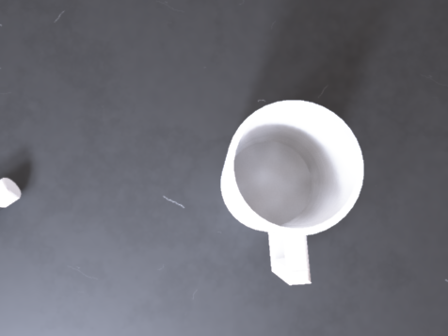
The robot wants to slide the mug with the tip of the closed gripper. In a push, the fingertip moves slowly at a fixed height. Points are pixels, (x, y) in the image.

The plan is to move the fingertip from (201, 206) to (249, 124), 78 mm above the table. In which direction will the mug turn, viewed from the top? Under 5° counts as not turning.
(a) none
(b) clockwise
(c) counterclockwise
b
